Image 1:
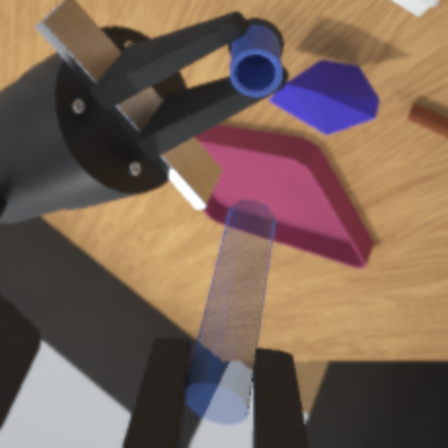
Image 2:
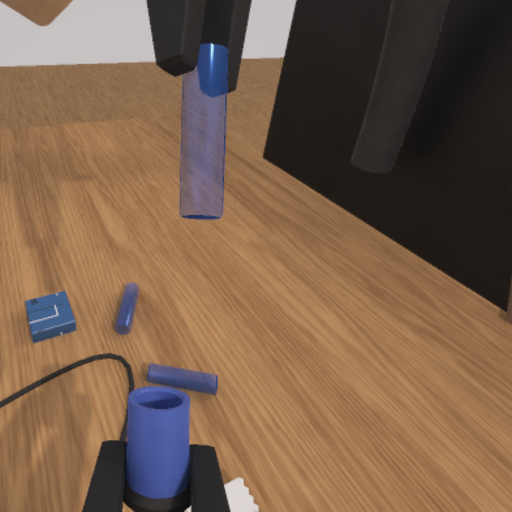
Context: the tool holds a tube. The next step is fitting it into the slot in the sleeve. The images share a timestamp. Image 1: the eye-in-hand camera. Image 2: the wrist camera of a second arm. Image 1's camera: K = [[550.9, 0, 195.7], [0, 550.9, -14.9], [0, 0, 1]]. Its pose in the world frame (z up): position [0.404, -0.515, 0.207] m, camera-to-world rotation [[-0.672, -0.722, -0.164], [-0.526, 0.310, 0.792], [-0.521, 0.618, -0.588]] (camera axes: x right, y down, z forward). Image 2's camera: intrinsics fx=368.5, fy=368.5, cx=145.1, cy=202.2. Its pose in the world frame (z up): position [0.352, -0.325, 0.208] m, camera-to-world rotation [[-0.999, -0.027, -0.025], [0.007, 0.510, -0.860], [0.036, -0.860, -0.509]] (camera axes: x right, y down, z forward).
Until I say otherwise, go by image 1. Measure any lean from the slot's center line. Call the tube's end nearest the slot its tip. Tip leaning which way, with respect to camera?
Toward the camera.

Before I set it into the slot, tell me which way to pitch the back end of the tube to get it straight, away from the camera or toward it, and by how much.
Toward the camera by 6°

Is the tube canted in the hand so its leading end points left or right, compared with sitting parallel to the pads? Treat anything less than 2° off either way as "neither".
Right

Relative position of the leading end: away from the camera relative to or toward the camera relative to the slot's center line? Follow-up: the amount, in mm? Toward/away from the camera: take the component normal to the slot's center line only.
Away, 12.9 mm

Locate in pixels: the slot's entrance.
[255, 73]

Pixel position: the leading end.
[252, 215]

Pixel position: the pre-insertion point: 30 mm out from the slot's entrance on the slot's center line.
[256, 126]

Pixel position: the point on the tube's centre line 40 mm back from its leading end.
[216, 398]

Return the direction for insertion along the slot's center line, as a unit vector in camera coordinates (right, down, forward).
[0.10, -0.31, 0.95]

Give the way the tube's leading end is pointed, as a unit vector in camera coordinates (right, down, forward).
[0.24, -0.41, 0.88]

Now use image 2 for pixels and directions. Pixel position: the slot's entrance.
[158, 397]

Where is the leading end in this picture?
[200, 217]

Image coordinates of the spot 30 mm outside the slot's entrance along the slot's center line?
[161, 282]

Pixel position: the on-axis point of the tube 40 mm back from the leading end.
[205, 55]

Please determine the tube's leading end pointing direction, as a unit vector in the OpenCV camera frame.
[-0.02, 1.00, 0.07]

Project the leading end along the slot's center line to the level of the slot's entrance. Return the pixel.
[199, 414]

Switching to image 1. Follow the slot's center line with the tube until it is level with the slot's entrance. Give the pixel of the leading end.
[252, 110]
